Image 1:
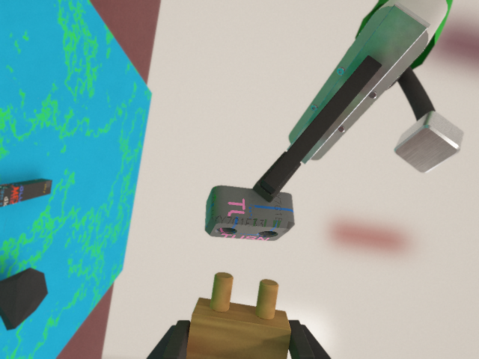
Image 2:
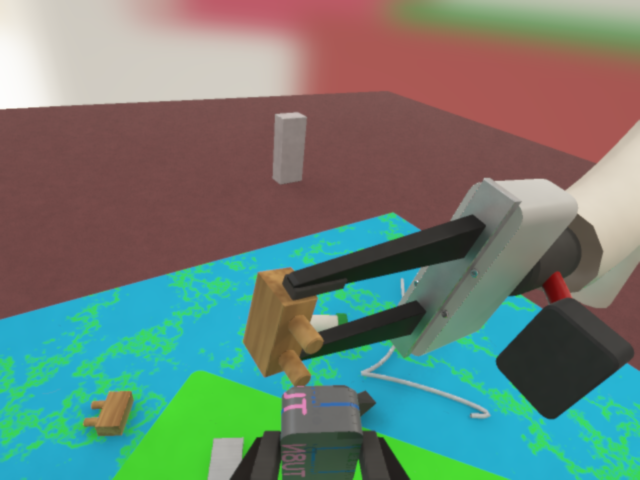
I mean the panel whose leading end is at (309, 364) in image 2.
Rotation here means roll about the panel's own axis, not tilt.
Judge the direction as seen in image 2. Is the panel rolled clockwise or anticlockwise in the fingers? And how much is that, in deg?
Clockwise, 2°
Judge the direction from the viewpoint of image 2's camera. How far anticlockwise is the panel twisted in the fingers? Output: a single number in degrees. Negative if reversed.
-2
